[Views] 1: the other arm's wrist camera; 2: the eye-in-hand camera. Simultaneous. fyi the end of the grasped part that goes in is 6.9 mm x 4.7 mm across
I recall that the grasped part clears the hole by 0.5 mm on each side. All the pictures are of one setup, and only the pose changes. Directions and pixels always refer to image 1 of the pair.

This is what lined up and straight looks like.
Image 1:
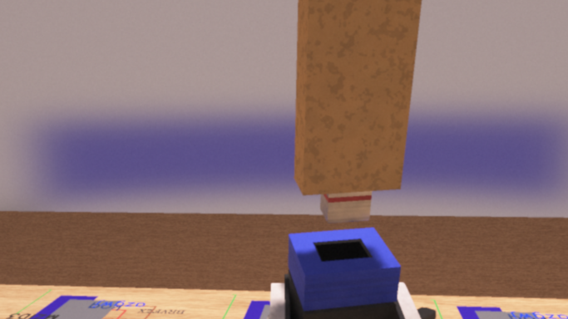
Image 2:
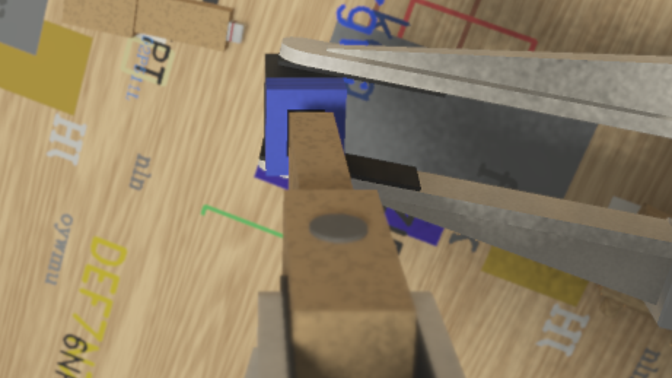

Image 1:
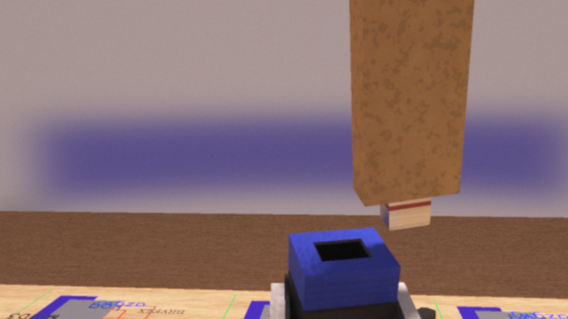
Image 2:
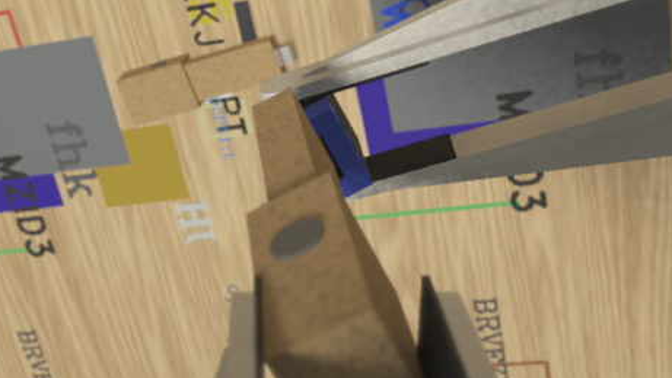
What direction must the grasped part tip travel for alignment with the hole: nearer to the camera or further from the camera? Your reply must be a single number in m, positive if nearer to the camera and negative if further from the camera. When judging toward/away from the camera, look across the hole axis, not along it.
+0.004
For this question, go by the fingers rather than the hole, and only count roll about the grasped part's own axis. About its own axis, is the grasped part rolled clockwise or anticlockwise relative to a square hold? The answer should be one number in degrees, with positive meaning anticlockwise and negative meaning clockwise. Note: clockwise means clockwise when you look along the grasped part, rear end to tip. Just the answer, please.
+28
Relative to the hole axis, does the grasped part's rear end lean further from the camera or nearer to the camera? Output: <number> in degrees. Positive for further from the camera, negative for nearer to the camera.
-3
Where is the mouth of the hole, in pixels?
(342, 249)
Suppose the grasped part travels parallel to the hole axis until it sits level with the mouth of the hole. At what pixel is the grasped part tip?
(401, 245)

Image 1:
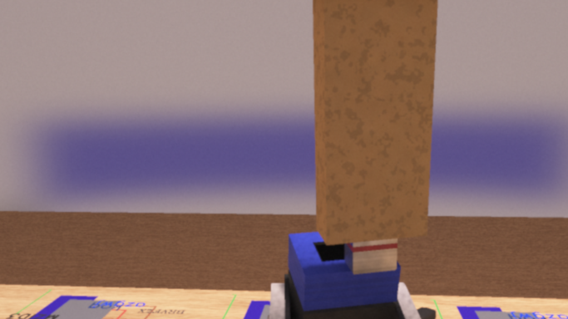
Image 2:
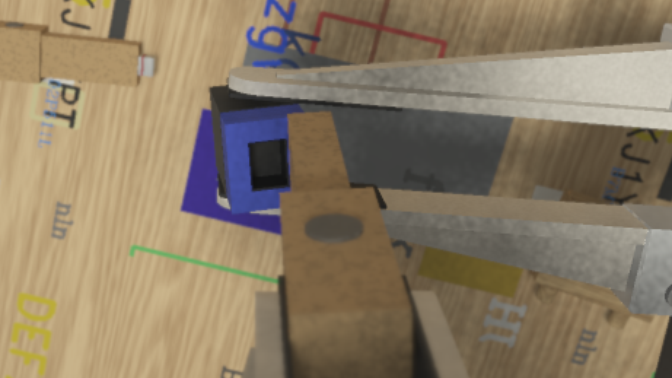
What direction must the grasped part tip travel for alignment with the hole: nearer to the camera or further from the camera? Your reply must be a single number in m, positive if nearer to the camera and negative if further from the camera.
-0.005
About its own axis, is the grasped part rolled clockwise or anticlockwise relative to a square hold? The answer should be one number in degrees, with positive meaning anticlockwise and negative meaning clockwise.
+3
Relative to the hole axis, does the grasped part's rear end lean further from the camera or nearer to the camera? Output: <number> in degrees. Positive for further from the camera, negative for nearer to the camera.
+8
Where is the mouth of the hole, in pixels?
(342, 249)
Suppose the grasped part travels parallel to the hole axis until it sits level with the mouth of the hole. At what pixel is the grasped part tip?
(369, 269)

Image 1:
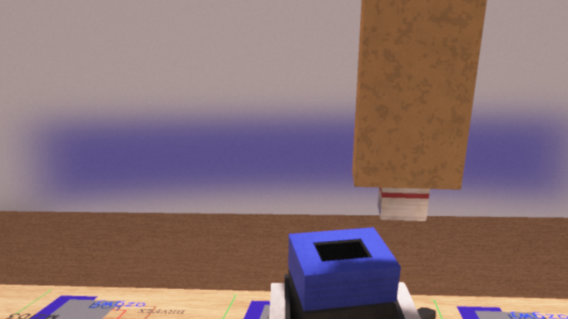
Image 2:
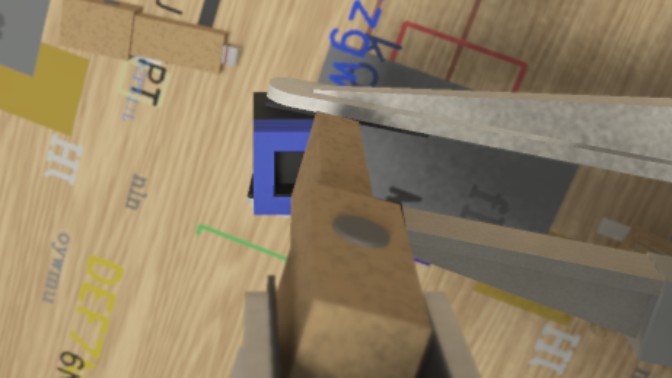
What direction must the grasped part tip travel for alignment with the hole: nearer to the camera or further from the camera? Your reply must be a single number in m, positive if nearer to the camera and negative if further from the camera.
-0.001
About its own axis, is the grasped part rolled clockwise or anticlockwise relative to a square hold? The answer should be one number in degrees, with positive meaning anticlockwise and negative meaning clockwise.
-14
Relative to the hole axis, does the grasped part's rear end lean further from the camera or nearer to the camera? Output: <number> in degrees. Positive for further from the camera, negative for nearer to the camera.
+3
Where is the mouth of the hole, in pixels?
(342, 249)
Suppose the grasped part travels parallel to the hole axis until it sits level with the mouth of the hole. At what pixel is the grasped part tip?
(395, 259)

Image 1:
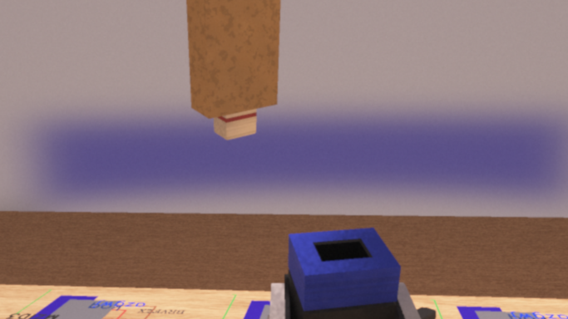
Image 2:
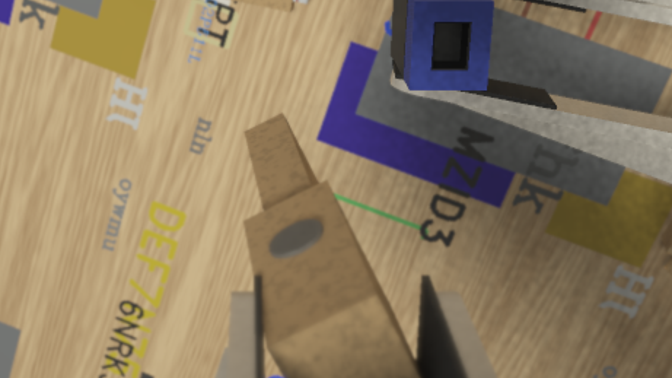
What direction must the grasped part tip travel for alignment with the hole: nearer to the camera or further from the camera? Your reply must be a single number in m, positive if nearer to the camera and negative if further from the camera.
+0.026
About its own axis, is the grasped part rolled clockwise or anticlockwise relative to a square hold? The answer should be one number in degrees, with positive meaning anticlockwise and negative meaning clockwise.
+26
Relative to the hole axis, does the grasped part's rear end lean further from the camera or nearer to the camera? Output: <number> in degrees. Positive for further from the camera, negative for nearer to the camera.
-5
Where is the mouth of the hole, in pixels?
(342, 249)
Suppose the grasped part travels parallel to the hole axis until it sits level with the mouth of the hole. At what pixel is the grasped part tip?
(236, 185)
